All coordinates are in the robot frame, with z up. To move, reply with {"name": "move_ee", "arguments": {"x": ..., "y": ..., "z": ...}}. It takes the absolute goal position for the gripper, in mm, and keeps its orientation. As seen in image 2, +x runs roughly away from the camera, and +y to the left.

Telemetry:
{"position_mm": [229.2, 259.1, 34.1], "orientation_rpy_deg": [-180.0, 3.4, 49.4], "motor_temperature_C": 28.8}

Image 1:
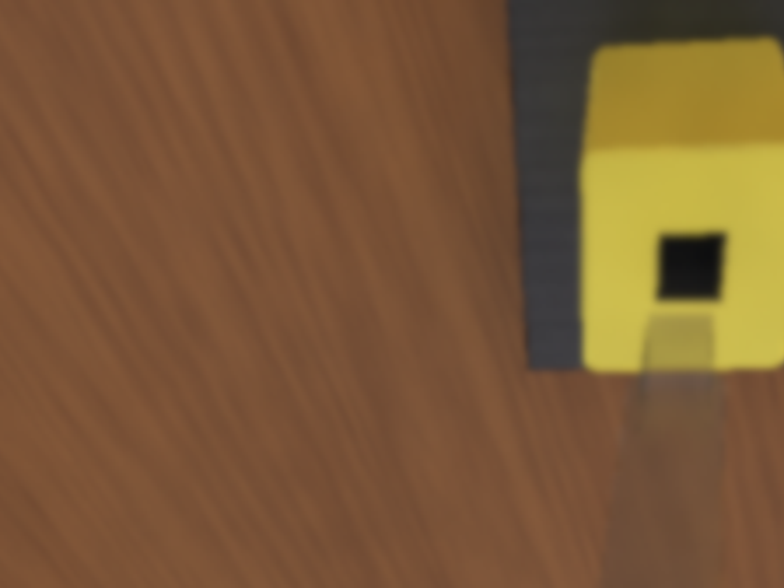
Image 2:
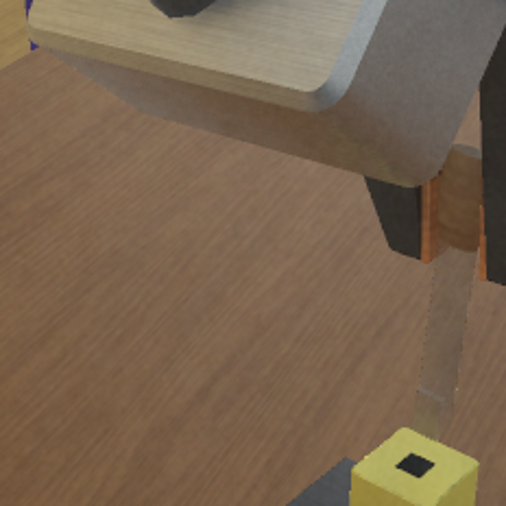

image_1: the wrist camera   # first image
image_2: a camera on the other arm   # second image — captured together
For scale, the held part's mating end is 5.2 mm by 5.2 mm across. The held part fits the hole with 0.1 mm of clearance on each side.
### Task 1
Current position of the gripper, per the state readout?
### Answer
[229.2, 259.1, 34.1]
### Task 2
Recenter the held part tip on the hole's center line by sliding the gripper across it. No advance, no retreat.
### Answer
{"name": "move_ee", "arguments": {"x": 227.5, "y": 261.8, "z": 34.1}}
